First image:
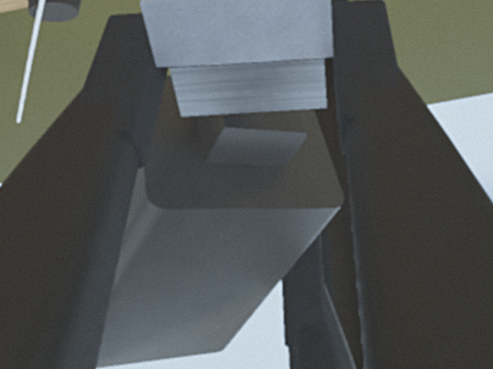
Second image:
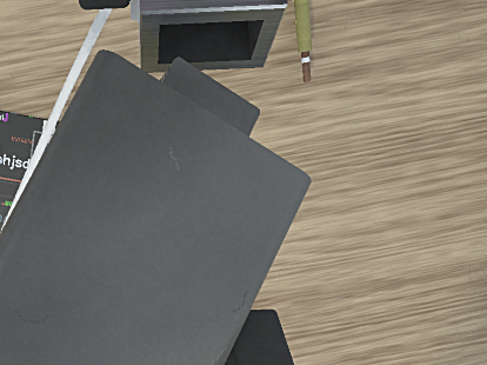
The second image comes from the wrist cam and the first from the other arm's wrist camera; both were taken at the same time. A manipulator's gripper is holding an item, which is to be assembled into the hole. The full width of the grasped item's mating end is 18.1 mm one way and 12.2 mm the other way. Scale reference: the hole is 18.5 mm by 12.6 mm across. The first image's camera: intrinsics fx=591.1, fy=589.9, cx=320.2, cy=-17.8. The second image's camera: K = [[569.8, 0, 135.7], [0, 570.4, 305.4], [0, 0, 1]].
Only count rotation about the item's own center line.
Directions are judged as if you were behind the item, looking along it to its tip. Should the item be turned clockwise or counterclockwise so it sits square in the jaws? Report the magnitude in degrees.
counterclockwise, 16°
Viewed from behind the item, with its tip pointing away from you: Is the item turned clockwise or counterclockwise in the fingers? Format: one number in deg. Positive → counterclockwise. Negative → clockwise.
-16
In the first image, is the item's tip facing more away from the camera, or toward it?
toward
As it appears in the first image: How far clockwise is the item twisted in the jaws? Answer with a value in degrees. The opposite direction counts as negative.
-16
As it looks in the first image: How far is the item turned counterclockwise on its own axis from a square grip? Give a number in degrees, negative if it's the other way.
16
